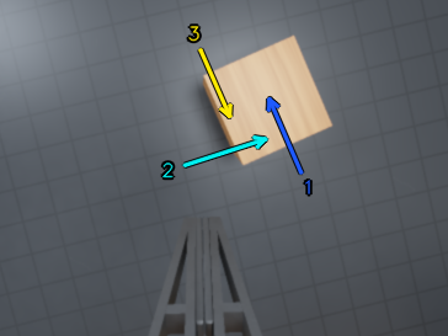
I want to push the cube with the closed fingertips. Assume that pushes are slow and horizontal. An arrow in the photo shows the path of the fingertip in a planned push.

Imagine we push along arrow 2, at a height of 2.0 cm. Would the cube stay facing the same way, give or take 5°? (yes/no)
no

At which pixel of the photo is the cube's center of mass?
(259, 102)

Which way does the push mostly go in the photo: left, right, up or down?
right
